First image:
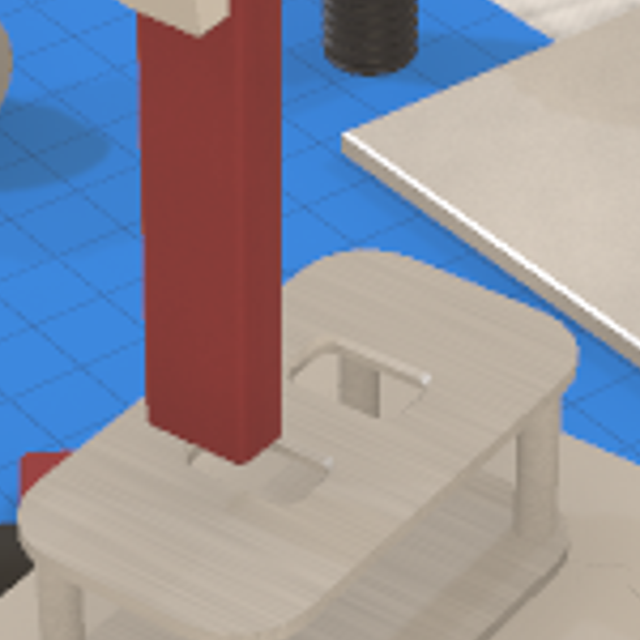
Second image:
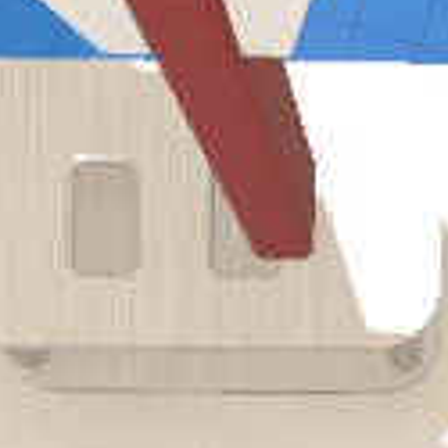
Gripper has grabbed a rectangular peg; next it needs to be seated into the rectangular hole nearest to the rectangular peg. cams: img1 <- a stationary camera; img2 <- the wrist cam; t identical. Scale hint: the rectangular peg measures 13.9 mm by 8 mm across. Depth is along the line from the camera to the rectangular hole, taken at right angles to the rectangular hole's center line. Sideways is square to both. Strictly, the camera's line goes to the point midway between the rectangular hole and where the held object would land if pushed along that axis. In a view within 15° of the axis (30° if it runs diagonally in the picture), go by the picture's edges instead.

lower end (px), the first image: (213, 432)
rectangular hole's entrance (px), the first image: (257, 460)
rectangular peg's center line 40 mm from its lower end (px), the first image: (210, 118)
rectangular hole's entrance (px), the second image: (244, 217)
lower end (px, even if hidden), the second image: (284, 206)
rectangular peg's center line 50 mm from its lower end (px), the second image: (211, 25)
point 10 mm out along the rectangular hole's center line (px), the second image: (232, 190)
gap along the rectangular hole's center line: 7.4 mm
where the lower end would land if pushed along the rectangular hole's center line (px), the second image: (290, 225)
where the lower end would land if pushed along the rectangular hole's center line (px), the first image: (215, 485)
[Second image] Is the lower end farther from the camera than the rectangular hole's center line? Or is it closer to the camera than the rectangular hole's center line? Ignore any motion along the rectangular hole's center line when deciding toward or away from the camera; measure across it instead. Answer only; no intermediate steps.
closer
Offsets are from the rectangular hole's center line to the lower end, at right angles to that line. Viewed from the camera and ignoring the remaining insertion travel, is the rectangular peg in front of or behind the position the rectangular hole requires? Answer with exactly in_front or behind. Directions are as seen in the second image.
in_front
